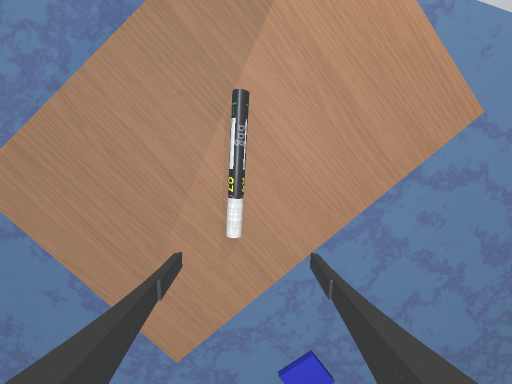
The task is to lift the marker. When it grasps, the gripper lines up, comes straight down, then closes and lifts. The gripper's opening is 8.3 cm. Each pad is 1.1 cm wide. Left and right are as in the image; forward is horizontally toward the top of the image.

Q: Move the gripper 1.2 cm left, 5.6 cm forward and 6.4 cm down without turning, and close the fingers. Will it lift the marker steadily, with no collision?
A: No

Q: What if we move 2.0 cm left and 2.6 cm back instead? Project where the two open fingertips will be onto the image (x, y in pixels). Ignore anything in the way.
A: [153, 297] and [278, 296]

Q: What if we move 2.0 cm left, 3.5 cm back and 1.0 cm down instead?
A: [161, 298] and [276, 298]
